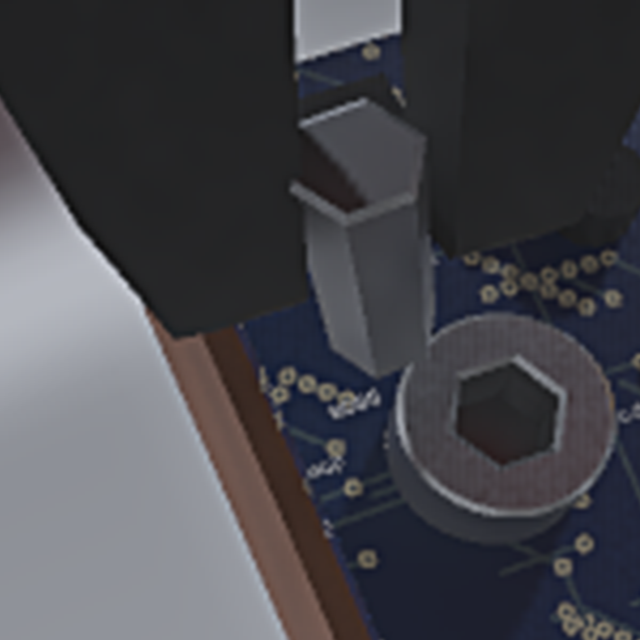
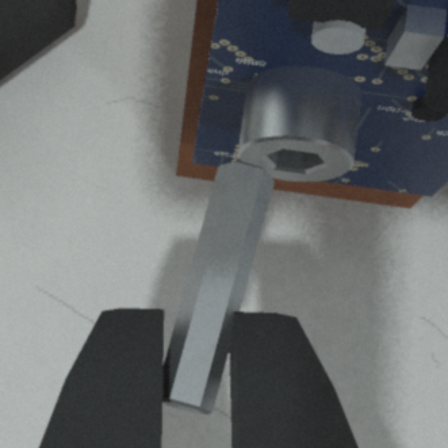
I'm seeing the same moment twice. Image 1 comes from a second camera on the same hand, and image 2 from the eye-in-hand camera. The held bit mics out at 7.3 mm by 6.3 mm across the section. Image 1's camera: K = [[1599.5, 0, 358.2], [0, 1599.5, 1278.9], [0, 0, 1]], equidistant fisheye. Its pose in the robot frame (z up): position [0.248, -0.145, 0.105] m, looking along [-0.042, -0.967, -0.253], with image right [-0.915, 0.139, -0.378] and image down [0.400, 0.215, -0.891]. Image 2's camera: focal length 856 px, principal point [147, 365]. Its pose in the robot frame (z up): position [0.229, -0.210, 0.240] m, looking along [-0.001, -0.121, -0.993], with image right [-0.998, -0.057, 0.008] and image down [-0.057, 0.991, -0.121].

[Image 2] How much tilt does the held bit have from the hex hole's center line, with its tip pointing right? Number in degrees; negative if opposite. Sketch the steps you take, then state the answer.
Tip at [247, 171]
30 mm back along its center line: [184, 401]
If it were straight, that would be at [215, 407]
The difference has a component of 31.8 px left
At about 8.26 px/mm, that's 31.8 / 8.26 = 3.8 mm
Its tail end leans asin(3.8 / 30) = 7° that way, so its tip points right
So: 7

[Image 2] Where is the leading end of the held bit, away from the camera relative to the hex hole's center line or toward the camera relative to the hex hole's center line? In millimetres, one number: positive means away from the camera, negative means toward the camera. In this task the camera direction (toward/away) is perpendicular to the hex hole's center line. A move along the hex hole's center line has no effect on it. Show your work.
Image 2: tip at [247, 171], hex hole at [294, 162]
Image 1: tip at [383, 330], hex hole at [508, 411]
Let g be the gap along the axis, d the offset away from image 2's camera, and s the offset to the right in image 2
s ≈ -5.9 mm
In image 2 it looks 1.6 mm out along the axis: 0.93 g + 0.36 d + 0.01 s = 1.6
In image 1 it looks -9.9 mm across the axis (right is positive): 0.82 d + 0.57 s = -9.9
Solving: g = 4.9 mm, d = -8.0 mm
So: -8.0

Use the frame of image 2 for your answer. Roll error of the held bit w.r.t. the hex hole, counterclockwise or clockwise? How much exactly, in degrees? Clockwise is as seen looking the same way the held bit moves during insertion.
0°

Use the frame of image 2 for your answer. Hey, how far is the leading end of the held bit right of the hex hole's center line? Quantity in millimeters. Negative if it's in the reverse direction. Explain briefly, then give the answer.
Tip at [247, 171], hex hole at [294, 162]
Gap along the axis ≈ 4.9 mm
Pushed straight in, it lands at [252, 134]
Its miss has a component of 45.8 px left
Scale that way ≈ 7.73 px/mm
Offset = 45.8 / 7.73 = 5.9 mm
So: -5.9
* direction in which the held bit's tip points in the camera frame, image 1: [0.06, -0.30, 0.95]
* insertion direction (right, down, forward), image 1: [-0.06, -0.25, 0.97]
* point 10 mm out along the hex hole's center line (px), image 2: [285, 233]
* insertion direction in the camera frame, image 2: [0.14, -0.98, 0.12]
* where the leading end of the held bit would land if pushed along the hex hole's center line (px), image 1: [378, 352]
